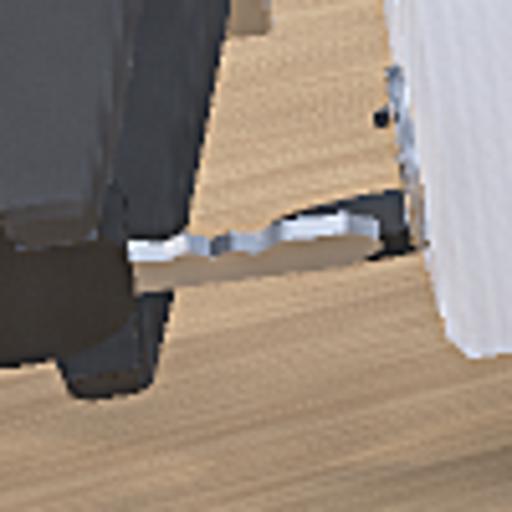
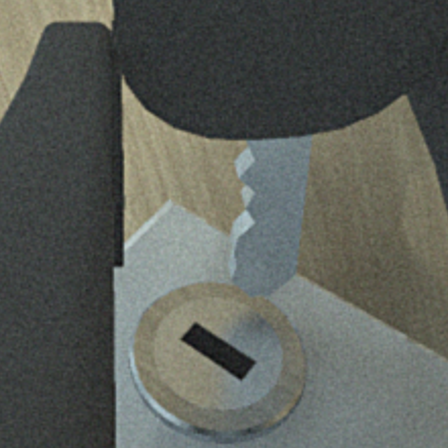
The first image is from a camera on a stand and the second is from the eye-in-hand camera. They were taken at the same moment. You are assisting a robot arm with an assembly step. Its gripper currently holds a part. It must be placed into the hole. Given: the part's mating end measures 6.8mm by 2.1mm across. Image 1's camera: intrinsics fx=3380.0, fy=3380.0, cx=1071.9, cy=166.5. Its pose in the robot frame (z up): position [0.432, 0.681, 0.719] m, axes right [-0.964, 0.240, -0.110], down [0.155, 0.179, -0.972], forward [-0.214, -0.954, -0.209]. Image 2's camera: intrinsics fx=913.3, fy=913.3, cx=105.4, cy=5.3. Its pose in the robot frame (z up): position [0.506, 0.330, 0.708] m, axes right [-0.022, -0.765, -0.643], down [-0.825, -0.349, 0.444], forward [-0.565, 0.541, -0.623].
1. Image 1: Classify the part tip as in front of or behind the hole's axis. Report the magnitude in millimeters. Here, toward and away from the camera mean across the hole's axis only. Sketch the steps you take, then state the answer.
Image 1: leading end at [379, 235], hole at [399, 158]
Image 2: leading end at [258, 287], hole at [217, 350]
Let g be the gap along the axis, d the offset away from image 1's camera, and s the offset downward in image 1
s ≈ 6.9 mm
In image 1 it looks 3.0 mm out along the axis: 1.0 g + 0.02 d = 3.0
In image 2 it looks 3.6 mm across the axis (right is positive): 0.94 d + 0.33 s = 3.6
Solving: g = 3.0 mm, d = 1.4 mm
Answer: 1.4 mm behind

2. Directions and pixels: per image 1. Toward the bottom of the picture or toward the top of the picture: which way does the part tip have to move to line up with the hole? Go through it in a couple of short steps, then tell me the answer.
Leading end at [379, 235], hole at [399, 158]
Gap along the axis ≈ 2.9 mm
Pushed straight in, it lands at [410, 230]
Its miss has a component of 72.3 px toward the bottom of the picture
Scale that way ≈ 10.51 px/mm
Offset = 72.3 / 10.51 = 6.9 mm
Answer: up

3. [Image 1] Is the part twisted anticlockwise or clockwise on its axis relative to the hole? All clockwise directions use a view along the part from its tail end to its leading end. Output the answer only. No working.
anticlockwise

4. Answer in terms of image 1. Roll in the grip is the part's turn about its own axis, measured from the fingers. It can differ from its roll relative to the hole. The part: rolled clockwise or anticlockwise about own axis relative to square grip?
anticlockwise

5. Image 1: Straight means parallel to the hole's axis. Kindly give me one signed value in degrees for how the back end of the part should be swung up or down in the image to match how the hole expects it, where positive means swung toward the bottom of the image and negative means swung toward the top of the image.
+2°

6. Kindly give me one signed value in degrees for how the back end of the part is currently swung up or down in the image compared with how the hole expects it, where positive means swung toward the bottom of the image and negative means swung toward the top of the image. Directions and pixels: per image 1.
-2°

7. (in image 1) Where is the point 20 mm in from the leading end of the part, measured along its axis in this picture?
[163, 261]

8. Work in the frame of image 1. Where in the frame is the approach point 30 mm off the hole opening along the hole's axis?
[74, 208]

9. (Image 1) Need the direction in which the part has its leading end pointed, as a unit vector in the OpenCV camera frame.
[0.97, -0.12, 0.22]

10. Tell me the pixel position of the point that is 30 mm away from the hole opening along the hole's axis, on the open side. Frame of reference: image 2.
[234, 126]

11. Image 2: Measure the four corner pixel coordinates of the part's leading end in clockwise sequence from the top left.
[246, 279], [265, 278], [270, 295], [250, 297]

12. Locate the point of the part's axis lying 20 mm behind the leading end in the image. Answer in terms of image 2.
[269, 148]

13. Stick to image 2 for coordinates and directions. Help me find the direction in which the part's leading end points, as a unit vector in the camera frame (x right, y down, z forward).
[0.05, 0.81, 0.59]

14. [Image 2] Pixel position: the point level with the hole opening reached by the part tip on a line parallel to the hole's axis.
[256, 305]

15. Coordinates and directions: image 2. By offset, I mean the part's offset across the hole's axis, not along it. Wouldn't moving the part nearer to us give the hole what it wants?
Yes

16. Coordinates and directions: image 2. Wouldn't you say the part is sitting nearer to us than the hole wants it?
No
